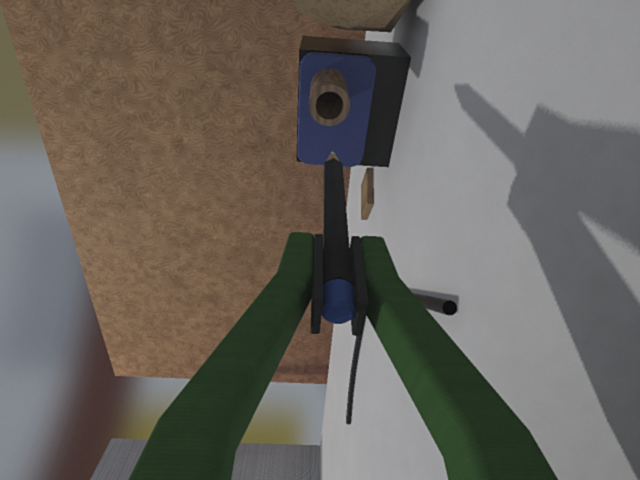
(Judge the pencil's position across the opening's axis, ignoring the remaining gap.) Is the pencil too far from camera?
Yes
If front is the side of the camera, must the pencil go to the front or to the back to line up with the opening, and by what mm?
To the front, 1.0 mm.
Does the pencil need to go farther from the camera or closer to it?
Closer to the camera, by 1.0 mm.
